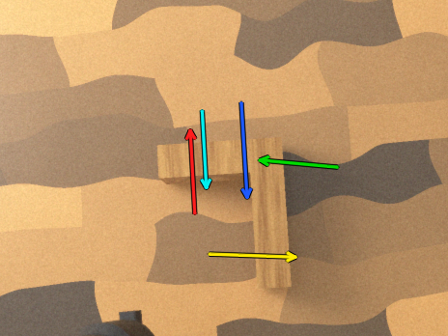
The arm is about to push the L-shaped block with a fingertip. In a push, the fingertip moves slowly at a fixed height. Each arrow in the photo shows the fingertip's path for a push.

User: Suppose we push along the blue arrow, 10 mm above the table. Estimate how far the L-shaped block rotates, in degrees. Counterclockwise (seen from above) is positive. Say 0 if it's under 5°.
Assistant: 0
